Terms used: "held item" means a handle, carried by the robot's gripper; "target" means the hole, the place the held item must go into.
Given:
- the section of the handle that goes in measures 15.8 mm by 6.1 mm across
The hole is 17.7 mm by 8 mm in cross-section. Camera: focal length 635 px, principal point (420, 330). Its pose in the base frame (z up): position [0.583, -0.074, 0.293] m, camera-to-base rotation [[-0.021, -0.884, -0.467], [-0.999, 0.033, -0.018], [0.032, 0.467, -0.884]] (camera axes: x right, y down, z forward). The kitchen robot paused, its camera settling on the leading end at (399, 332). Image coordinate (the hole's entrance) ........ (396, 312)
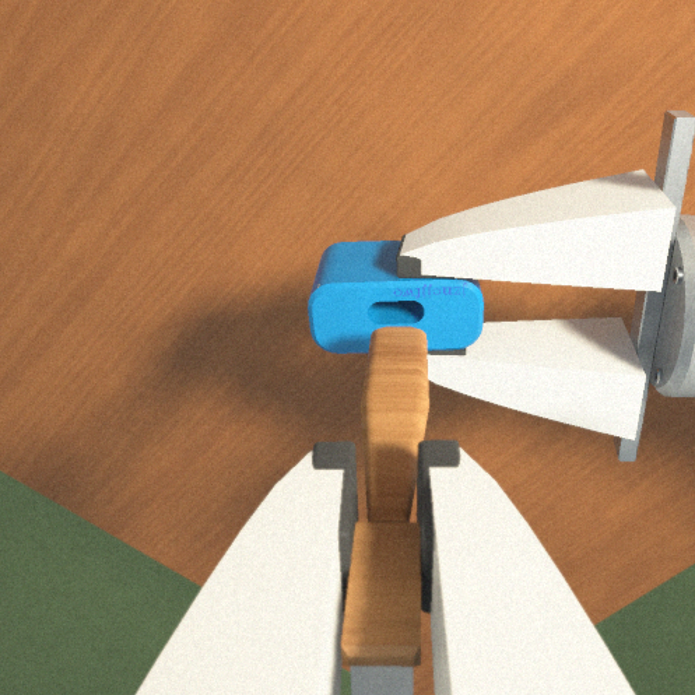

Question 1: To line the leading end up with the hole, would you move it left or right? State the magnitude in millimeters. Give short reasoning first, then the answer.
Leading end at (399, 332), hole at (396, 312)
Gap along the axis ≈ 16.2 mm
Pushed straight in, it lands at (399, 306)
Its miss has a component of 2.9 px right
Scale that way ≈ 3.24 px/mm
Offset = 2.9 / 3.24 = 0.9 mm
Answer: Left, 0.9 mm
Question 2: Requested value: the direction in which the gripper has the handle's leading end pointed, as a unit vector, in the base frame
[-0.04, -0.02, -1.00]
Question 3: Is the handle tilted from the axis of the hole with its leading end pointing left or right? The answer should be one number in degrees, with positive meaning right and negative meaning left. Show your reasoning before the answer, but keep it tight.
Leading end at (399, 332)
50 mm back along its center line: (393, 432)
If it were straight, that would be at (398, 443)
The difference has a component of 5.5 px left
At about 4.64 px/mm, that's 5.5 / 4.64 = 1.2 mm
Its tail end leans asin(1.2 / 50) = 1° that way, so its leading end points right
Answer: 1
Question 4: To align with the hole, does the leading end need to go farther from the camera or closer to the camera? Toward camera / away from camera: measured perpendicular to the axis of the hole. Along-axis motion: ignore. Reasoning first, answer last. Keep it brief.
Leading end at (399, 332), hole at (396, 312)
Gap along the axis ≈ 16.2 mm
Pushed straight in, it lands at (399, 306)
Its miss has a component of 5.8 px closer to the camera
Scale that way ≈ 2.89 px/mm
Offset = 5.8 / 2.89 = 2.0 mm
Answer: Farther
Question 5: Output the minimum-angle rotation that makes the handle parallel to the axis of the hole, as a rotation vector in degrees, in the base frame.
[1, -3, 0]
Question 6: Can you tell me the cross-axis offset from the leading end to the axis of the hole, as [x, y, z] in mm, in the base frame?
[-2.0, 1.0, 0.0]
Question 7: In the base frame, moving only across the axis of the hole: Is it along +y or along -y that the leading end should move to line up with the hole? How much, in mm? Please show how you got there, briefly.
Move right ≈ -0.9 mm, along [-0.04, -1.00, 0.00]
Move farther from the camera ≈ 2.0 mm, along [-1.00, 0.04, -0.01]
y: -0.9 × -1.0 + 2.0 × 0.04 = 1.0 mm
Answer: +y, 1.0 mm
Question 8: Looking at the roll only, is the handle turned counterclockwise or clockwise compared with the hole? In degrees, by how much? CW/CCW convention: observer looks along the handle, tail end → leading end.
Clockwise, 2°
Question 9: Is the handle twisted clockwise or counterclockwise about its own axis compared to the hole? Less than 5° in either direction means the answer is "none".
none
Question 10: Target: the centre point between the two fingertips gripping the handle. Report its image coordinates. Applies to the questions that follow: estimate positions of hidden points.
(387, 480)
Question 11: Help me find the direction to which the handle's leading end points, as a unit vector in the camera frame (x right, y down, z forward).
[-0.01, -0.43, 0.90]
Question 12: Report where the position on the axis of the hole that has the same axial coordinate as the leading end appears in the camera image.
(395, 338)
